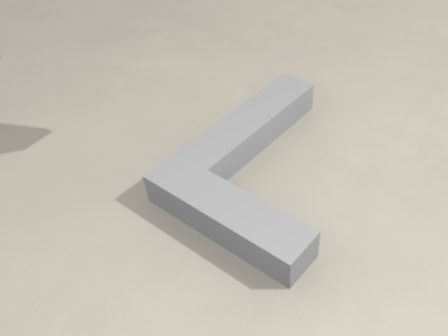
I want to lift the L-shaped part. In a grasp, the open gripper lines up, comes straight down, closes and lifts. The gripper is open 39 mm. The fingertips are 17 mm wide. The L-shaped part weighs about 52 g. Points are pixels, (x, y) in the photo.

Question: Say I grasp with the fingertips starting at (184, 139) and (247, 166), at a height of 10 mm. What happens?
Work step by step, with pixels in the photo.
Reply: Way in: clear.
The fingers overlap it by 6 mm from their tips.
Width at the pads: 22 mm
Once gripped, the pads press on it head-on.
Weight: about 52 g
Center of mass: (240, 166), 15 mm horizontally from the middle of where it's gripped
The pads can hold that.
Answer: It's held firmly, and lifts cleanly.
